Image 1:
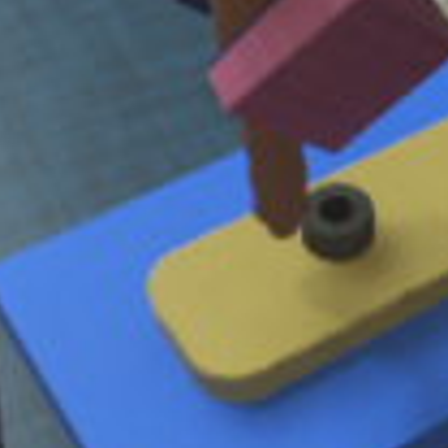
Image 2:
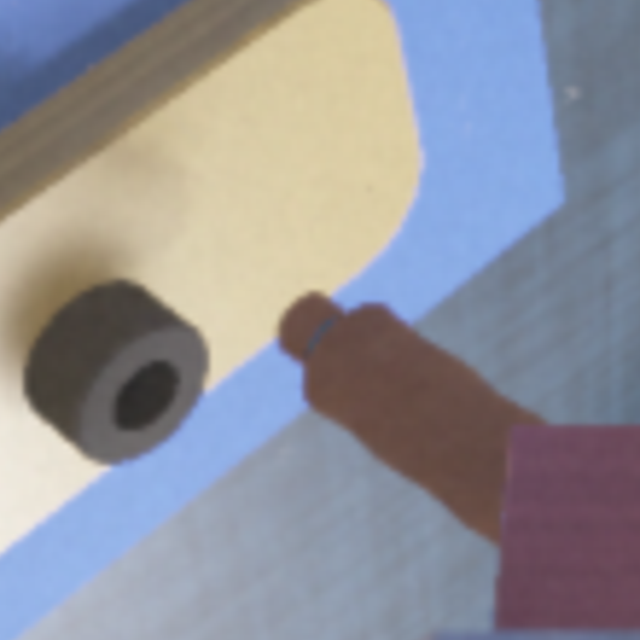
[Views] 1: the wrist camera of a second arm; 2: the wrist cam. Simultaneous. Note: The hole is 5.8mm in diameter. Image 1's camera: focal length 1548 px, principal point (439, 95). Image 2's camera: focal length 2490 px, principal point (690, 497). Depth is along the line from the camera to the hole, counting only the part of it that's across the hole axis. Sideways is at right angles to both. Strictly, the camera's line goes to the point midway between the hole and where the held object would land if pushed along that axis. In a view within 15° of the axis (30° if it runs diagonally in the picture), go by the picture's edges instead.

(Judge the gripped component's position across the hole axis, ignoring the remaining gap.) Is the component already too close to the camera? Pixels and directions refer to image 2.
No
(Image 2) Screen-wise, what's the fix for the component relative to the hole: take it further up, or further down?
Take it further down on the screen.
